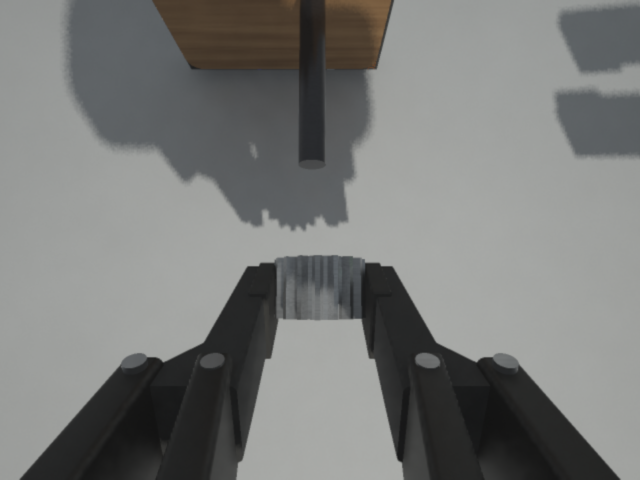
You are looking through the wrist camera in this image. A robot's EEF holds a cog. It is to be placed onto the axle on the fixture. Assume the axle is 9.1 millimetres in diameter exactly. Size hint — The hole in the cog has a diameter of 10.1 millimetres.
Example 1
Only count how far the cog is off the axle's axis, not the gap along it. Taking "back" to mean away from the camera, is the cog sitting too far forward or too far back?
too far back
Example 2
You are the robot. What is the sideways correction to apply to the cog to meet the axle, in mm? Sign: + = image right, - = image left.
-2.5 mm
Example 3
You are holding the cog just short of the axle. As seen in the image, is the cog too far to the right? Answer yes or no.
Yes
